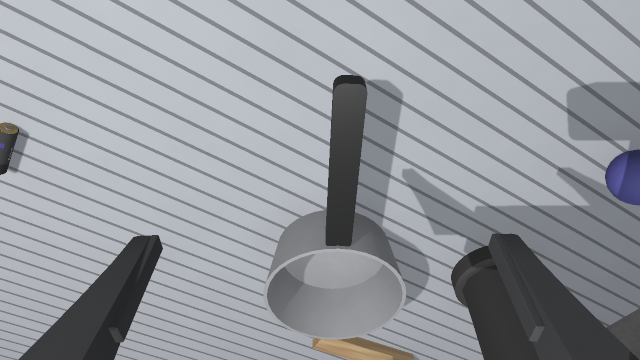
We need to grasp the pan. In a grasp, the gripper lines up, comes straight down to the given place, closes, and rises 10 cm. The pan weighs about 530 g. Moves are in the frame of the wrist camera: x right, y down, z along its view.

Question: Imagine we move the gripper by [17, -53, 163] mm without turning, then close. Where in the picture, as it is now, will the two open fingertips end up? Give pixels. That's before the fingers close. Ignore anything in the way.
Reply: [270, 134] and [420, 133]

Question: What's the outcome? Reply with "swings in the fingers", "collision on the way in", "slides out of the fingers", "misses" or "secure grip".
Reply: swings in the fingers

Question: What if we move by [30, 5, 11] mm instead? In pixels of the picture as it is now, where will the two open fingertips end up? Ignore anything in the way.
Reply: [255, 249] and [559, 248]

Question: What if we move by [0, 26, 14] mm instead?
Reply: [176, 307] and [473, 306]

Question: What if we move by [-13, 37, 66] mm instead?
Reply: [187, 296] and [408, 295]

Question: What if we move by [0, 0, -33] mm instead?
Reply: [112, 260] and [542, 258]

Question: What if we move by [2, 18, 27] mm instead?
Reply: [192, 275] and [466, 274]

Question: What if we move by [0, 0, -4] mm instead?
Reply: [156, 243] and [495, 241]

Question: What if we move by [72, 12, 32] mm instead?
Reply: [367, 260] and [635, 258]
